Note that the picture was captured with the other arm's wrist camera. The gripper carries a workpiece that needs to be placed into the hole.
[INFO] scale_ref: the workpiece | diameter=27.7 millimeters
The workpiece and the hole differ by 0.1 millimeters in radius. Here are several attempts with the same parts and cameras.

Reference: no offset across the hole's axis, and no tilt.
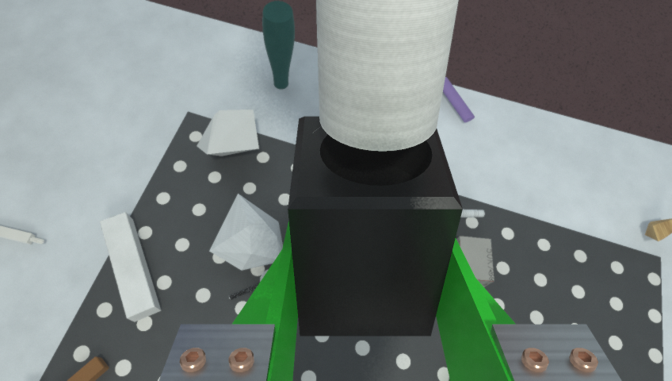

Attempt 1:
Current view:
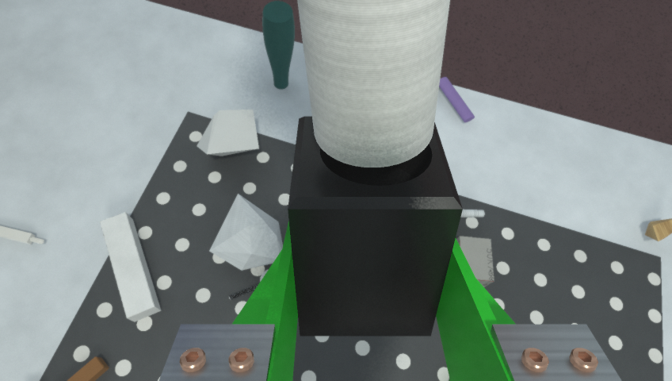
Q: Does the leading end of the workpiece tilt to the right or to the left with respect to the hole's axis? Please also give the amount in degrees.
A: Right, 3°
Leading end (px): (373, 126)
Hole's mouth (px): (375, 149)
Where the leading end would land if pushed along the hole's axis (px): (371, 155)
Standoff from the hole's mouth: 8.6 mm

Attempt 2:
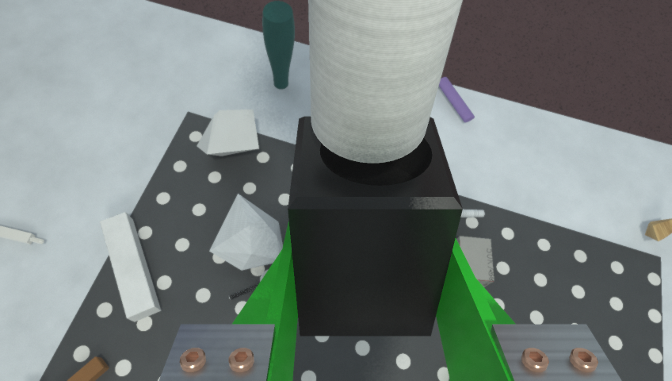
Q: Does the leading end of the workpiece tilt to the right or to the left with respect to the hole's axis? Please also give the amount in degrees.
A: Left, 3°
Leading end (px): (368, 118)
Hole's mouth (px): (375, 149)
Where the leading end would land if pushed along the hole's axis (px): (367, 147)
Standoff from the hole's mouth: 8.5 mm

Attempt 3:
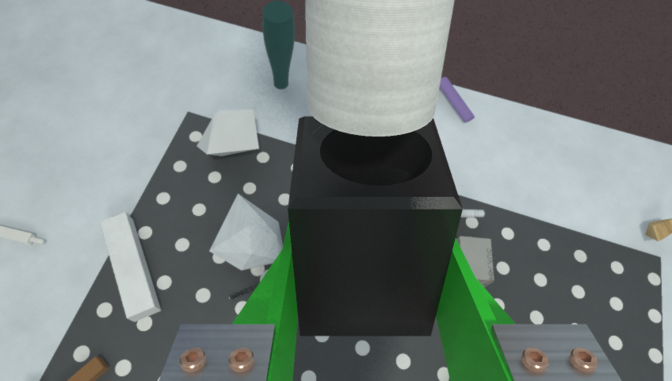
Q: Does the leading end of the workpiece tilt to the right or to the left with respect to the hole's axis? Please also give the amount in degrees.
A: Left, 1°
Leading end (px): (370, 104)
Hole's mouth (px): (375, 149)
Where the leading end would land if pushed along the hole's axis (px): (367, 162)
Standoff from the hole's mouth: 15.8 mm

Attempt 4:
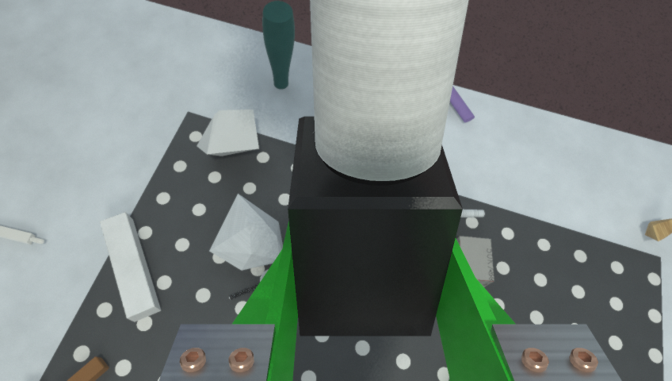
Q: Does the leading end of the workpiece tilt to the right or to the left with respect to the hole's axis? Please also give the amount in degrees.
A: 0°
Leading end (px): (377, 141)
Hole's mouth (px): (375, 149)
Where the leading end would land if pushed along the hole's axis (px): (375, 172)
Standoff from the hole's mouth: 8.6 mm

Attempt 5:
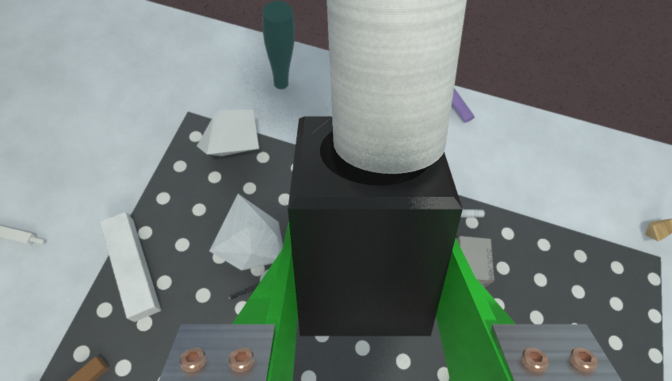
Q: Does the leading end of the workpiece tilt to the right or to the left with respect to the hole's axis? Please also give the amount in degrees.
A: Right, 2°
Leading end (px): (388, 140)
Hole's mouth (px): (375, 149)
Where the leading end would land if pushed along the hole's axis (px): (388, 147)
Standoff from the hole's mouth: 2.1 mm

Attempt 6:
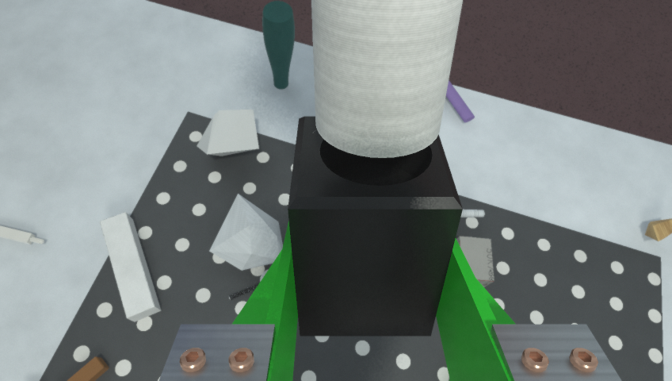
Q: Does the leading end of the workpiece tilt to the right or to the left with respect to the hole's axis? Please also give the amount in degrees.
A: 0°
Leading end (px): (377, 121)
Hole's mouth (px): (375, 149)
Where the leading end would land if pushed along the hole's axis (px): (374, 162)
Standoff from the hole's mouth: 11.6 mm

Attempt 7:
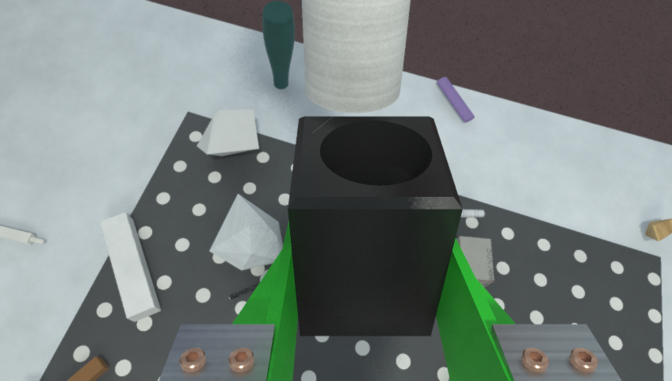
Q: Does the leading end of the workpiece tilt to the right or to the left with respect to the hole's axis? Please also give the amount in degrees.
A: 0°
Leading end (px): (352, 88)
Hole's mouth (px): (375, 149)
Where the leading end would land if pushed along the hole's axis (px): (352, 96)
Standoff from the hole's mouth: 2.6 mm
